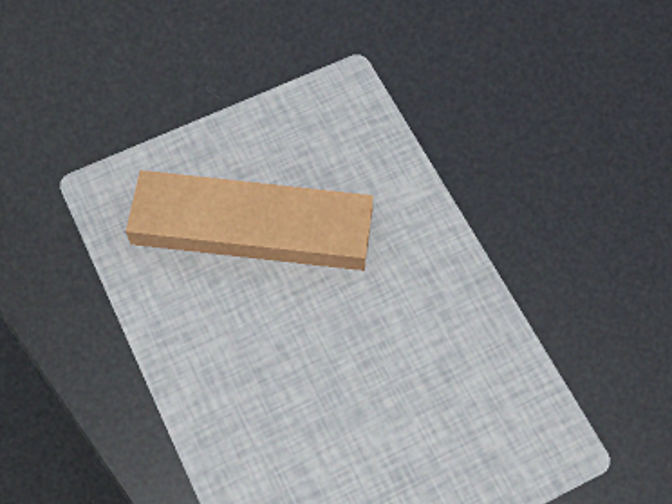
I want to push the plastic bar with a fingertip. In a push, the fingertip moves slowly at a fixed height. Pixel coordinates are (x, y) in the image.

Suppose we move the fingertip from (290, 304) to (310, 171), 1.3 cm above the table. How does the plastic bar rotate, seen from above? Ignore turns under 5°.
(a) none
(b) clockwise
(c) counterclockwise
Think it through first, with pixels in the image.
In the image, it goes mostly up.
The center of mass is at (251, 220).
The push's line passes right of the center of mass.
Pushing up, right of the center of mass, turns it counterclockwise.
Answer: c
